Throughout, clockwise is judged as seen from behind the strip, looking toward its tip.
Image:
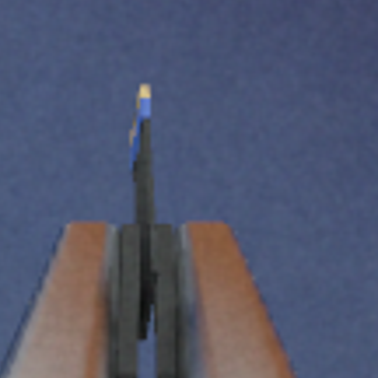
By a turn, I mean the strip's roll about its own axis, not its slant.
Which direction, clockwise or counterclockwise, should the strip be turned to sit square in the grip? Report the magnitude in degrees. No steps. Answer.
counterclockwise, 10°
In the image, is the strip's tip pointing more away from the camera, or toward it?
away
